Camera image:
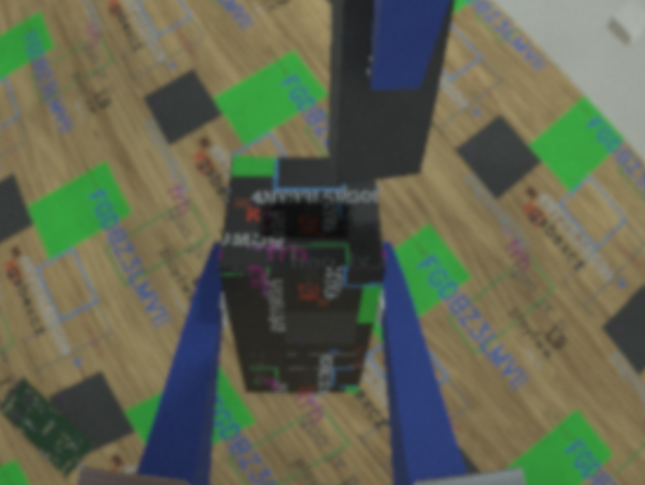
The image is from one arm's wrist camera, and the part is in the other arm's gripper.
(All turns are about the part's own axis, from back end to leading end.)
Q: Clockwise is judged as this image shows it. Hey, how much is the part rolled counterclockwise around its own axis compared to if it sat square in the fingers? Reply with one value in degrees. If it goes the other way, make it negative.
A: 8
